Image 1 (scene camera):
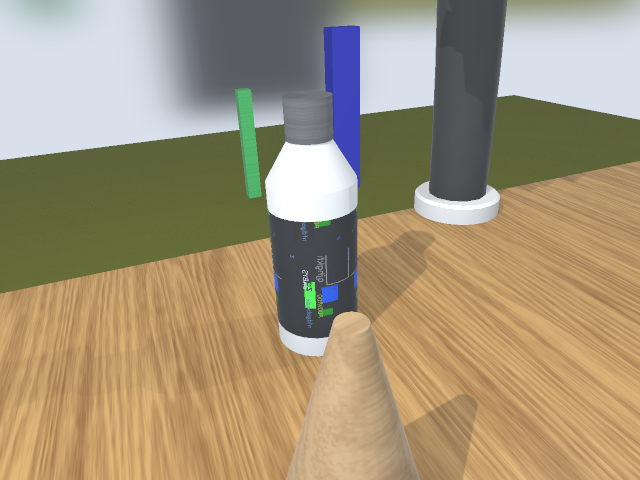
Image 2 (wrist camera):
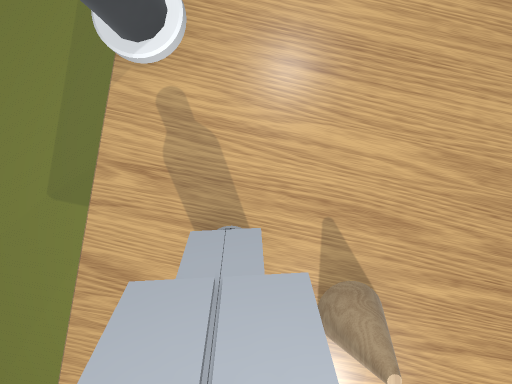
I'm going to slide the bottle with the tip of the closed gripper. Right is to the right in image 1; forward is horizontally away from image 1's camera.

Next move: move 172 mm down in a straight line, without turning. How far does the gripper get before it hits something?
All the way
